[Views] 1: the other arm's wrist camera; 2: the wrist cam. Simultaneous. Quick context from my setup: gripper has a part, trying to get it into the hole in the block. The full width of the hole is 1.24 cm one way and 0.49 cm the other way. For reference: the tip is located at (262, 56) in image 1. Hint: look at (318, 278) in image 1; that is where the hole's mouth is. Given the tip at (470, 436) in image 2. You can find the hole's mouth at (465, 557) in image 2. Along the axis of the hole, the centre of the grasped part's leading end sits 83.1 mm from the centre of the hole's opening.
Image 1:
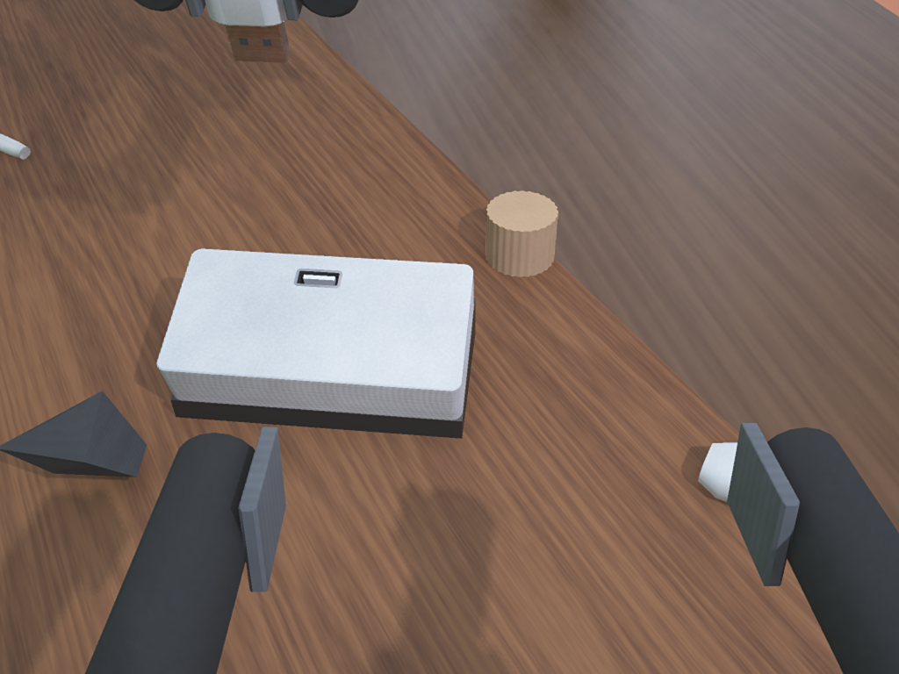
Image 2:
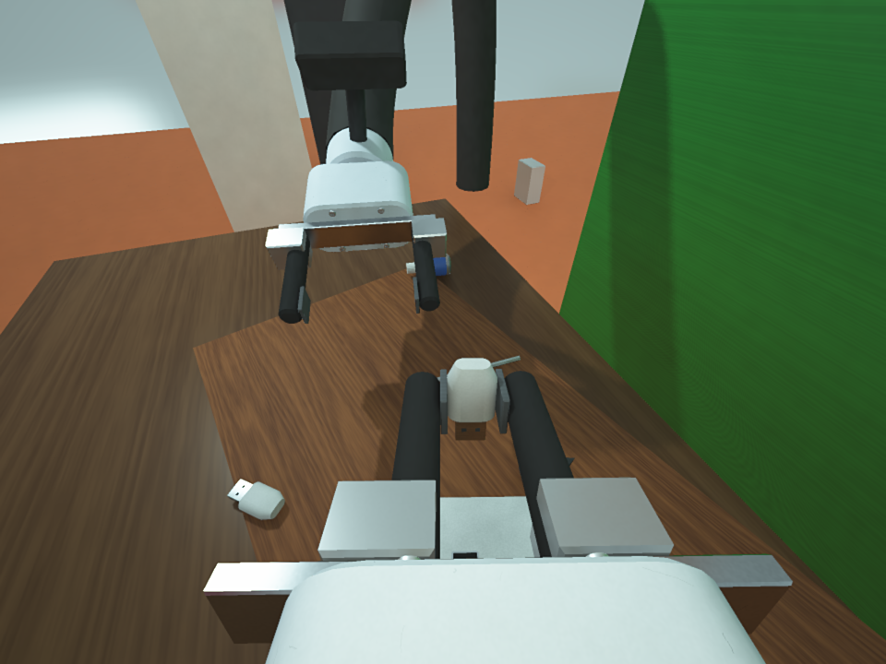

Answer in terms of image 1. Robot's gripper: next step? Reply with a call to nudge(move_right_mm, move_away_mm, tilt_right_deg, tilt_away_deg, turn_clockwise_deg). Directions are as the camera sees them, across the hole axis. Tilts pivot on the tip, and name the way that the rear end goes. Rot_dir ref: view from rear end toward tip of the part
nudge(0.0, 0.0, 0, 0, 0)
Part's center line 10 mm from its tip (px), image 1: (253, 19)
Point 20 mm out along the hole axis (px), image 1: (307, 235)
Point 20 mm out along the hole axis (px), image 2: (466, 533)
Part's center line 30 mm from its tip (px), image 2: (472, 375)
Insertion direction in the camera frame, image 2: [0.00, 0.88, 0.48]
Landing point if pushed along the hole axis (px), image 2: (465, 557)
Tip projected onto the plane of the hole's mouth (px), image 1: (318, 278)
